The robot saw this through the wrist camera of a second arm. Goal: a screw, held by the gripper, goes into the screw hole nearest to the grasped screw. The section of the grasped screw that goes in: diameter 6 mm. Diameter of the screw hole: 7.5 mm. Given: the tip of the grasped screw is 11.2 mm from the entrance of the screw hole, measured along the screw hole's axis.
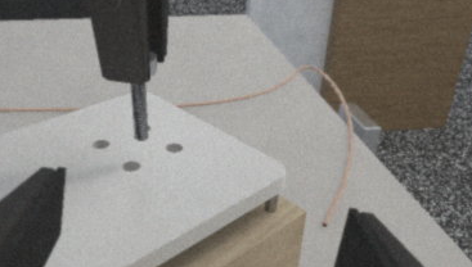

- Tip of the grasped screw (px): (141, 137)
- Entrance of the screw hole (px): (131, 166)

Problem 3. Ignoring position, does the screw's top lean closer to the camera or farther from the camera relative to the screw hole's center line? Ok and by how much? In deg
Closer, 4°

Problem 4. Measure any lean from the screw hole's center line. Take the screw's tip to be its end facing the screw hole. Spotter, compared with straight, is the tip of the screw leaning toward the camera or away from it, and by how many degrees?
Away from the camera, 4°
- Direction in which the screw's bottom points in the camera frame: [0.00, 0.86, 0.50]

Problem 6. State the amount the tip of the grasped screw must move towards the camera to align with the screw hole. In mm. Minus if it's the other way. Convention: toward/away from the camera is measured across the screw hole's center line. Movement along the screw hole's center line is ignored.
3.1

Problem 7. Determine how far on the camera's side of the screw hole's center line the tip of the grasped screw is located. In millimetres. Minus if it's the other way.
-3.1
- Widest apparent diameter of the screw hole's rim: 19 px
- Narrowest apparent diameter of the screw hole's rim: 10 px
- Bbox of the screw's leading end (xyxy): [134, 133, 148, 141]
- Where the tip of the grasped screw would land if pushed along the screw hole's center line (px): (142, 161)
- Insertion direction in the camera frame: [-0.02, 0.90, 0.44]
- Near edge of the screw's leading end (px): (141, 141)
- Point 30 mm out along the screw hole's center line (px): (128, 97)
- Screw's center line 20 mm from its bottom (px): (138, 92)
